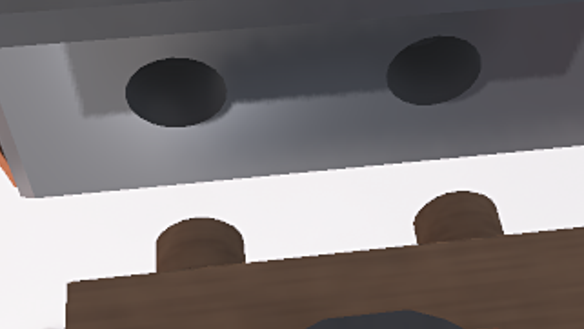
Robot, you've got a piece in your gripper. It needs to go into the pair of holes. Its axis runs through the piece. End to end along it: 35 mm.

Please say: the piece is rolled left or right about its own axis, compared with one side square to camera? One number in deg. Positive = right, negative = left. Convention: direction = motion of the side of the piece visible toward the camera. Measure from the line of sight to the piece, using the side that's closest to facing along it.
6

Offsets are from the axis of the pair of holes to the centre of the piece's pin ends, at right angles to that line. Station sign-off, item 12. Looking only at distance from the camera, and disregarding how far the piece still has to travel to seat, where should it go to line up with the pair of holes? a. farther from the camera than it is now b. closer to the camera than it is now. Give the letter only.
b

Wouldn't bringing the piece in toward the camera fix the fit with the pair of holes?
Yes

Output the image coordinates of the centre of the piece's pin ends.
(328, 226)

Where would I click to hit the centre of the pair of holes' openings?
(307, 82)

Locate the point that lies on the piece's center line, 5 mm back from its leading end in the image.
(335, 269)

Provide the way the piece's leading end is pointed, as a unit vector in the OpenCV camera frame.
[-0.15, -0.78, 0.61]

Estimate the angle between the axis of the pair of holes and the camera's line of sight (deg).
46 degrees

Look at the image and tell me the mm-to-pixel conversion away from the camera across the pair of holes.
7.5

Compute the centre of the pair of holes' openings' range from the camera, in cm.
9.5 cm

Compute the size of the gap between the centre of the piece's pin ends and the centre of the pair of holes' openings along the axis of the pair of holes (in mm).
10 mm

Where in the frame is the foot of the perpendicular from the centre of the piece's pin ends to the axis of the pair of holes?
(320, 165)

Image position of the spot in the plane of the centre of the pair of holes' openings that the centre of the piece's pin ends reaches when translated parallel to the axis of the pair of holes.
(315, 145)
